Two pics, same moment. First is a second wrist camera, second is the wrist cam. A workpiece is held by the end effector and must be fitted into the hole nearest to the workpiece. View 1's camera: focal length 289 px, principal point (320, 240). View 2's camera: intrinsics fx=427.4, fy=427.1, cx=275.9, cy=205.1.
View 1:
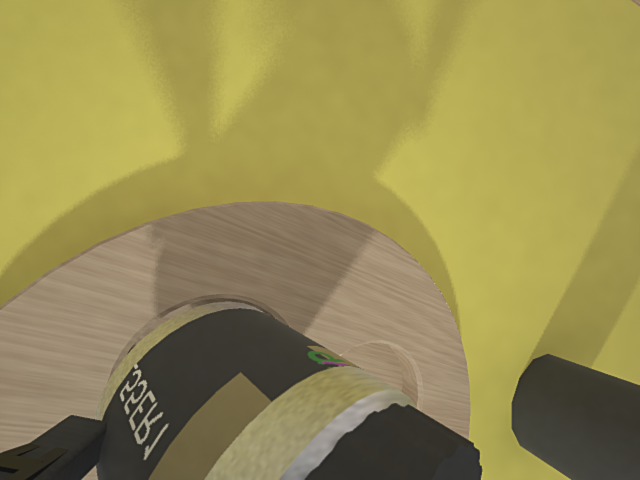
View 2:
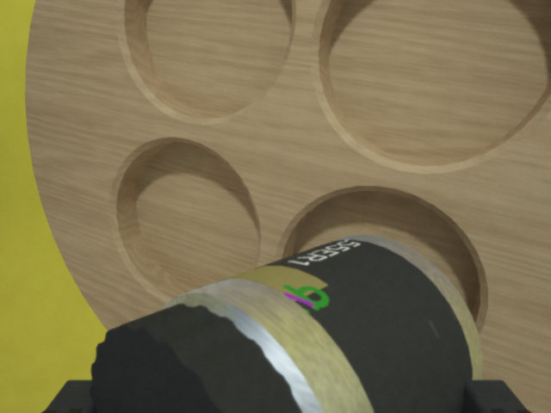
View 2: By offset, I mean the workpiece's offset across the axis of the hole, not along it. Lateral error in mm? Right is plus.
7.0 mm

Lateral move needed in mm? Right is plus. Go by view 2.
-7.0 mm

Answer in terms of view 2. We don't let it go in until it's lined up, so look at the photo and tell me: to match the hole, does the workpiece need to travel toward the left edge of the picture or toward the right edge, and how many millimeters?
Toward the left edge, 7.0 mm

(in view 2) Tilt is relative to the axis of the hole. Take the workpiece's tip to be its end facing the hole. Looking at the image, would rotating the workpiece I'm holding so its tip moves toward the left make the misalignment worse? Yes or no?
No

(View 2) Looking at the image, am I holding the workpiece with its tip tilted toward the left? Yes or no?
No

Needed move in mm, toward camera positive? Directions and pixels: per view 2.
4.2 mm

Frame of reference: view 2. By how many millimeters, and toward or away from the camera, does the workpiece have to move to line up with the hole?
4.2 mm toward the camera.

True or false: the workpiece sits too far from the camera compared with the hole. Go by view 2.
True
